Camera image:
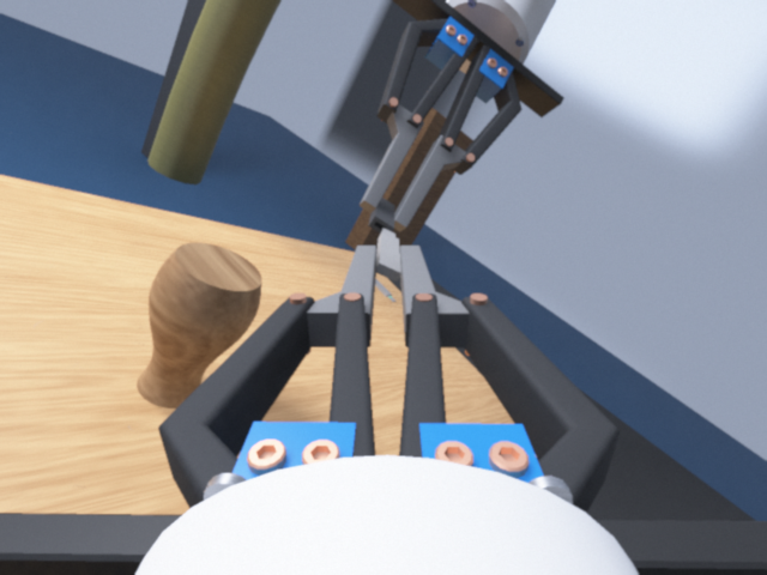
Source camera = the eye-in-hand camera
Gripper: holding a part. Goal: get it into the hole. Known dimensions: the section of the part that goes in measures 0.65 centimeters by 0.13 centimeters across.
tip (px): [388, 231]
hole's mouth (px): [381, 227]
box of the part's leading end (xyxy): [382, 227, 395, 235]
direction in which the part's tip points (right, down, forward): [0.02, -0.40, 0.92]
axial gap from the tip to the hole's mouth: 0.2 mm
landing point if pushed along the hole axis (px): [388, 231]
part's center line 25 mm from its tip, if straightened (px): [387, 250]
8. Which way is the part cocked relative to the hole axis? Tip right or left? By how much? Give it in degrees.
left, 0.8 deg
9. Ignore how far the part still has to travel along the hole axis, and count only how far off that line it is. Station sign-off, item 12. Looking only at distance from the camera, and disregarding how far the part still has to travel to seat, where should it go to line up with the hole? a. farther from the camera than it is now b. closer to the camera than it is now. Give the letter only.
b
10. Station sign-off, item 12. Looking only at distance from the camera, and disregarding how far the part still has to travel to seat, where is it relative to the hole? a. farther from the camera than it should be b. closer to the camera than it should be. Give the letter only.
a
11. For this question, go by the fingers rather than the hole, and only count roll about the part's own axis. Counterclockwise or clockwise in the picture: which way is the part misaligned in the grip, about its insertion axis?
clockwise
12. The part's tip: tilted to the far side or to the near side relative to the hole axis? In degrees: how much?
far side, 2.8 deg
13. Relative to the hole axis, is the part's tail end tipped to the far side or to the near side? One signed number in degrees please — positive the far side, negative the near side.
-2.8
